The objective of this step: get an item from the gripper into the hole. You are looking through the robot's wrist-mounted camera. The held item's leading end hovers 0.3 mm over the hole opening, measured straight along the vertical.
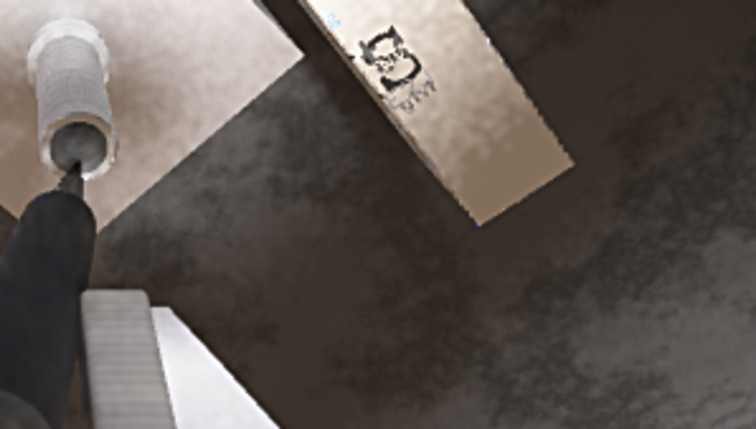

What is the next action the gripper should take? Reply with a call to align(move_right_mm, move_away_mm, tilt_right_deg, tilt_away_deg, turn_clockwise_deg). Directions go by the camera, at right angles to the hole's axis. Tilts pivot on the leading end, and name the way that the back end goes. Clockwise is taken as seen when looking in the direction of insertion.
align(0.3, -2.7, 5, 16, 0)
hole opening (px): [78, 148]
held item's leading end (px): [78, 164]
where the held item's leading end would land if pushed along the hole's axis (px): [78, 163]
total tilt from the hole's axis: 17 degrees
